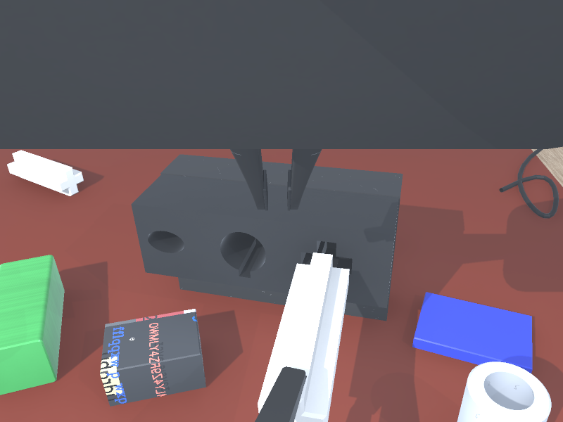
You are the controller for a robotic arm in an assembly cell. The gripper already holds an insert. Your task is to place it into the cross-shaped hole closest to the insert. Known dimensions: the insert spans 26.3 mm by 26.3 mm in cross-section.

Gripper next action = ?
Swing the insert's tail end 3° left and 5° toward the camera, pivoting on its tip. Then slide it straight in.
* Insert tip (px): (323, 271)
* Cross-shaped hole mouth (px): (325, 263)
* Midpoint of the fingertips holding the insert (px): (295, 398)
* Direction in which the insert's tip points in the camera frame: [0.21, -0.59, 0.78]
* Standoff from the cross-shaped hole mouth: 7.5 mm
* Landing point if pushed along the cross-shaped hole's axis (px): (325, 262)
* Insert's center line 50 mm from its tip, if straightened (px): (301, 343)
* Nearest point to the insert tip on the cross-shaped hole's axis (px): (323, 271)
